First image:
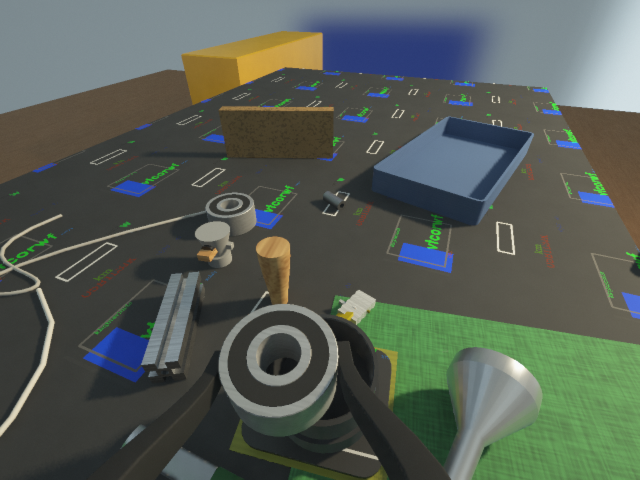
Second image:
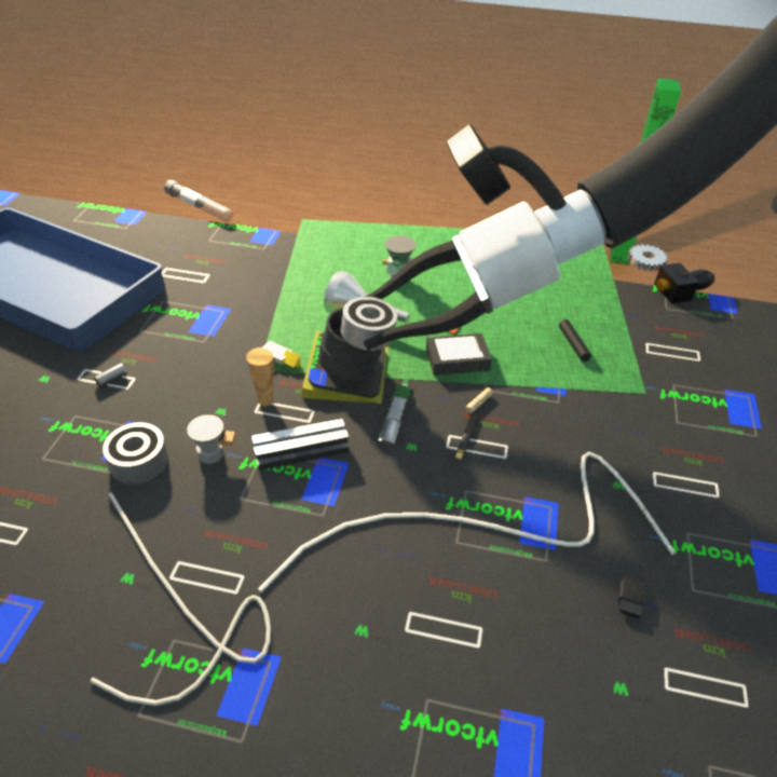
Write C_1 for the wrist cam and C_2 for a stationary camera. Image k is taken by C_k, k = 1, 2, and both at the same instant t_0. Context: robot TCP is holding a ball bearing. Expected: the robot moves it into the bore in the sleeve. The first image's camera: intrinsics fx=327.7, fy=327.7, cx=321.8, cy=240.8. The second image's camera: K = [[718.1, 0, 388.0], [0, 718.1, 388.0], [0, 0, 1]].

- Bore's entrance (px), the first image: (322, 363)
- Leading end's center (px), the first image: (283, 376)
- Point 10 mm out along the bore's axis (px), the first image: (321, 354)
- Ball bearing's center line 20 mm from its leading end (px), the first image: (279, 355)
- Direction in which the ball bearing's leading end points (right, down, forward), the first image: [0.01, 0.71, 0.70]
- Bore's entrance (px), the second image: (355, 325)
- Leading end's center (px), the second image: (367, 332)
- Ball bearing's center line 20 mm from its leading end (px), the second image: (370, 314)
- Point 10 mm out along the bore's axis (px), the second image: (357, 316)
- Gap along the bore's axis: 6 mm
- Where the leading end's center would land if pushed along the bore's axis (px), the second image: (366, 337)
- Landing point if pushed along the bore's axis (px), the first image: (285, 381)
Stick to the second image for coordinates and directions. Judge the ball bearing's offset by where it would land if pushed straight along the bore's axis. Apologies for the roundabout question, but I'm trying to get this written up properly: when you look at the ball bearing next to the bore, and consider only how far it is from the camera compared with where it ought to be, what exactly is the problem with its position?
It's too close to the camera
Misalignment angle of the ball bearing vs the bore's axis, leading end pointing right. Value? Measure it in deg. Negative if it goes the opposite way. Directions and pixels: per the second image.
3
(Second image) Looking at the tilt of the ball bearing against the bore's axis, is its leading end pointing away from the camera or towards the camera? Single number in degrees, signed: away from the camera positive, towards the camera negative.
-1
